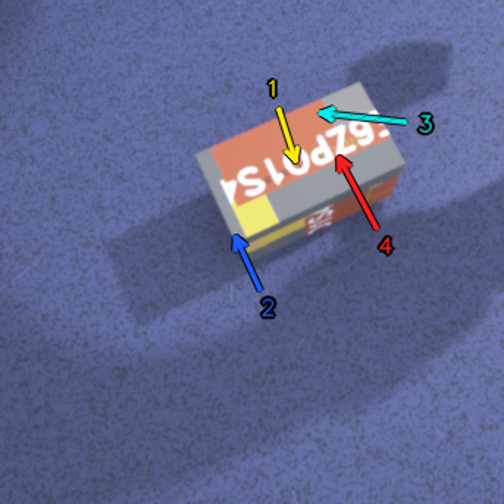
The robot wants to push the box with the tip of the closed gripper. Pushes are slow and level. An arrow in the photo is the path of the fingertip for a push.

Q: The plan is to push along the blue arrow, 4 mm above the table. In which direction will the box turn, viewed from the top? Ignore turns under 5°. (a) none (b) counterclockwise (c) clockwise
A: c
